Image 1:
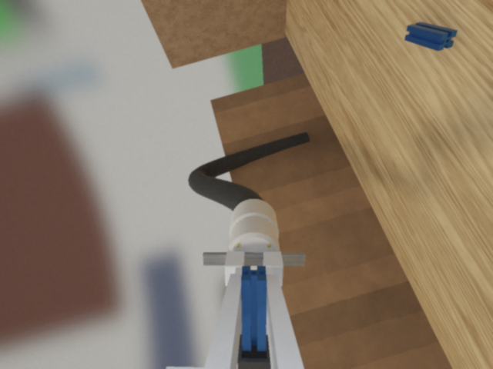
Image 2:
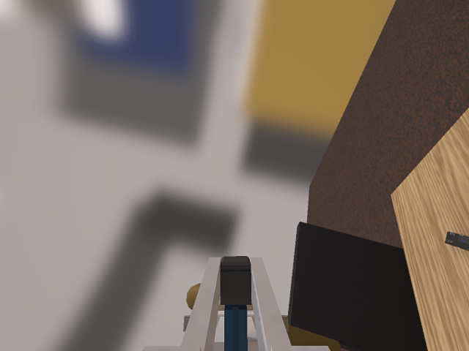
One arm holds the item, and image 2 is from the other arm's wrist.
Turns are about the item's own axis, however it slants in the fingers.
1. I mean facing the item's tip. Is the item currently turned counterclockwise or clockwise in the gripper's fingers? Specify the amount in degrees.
0°
